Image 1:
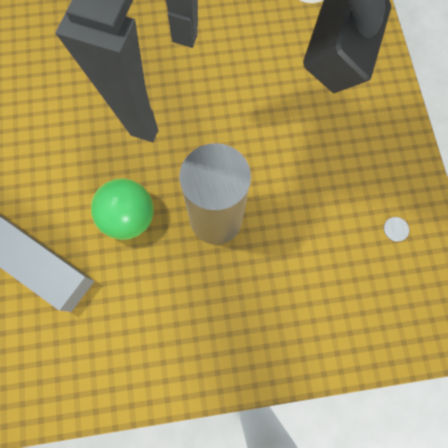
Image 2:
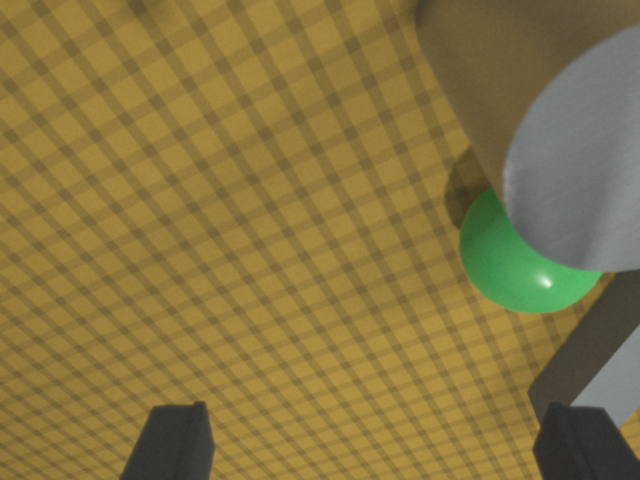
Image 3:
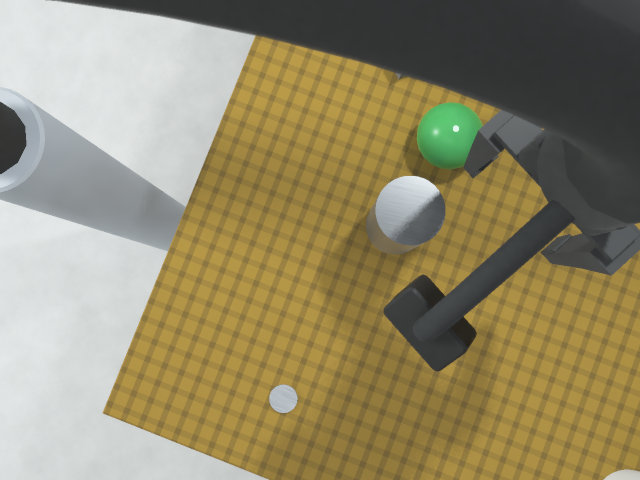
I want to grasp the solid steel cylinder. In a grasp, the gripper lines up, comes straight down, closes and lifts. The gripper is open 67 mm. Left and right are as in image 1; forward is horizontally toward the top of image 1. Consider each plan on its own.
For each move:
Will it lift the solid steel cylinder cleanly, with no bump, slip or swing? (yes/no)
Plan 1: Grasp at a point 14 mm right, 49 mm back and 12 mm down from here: no
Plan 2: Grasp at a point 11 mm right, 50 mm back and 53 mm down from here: no
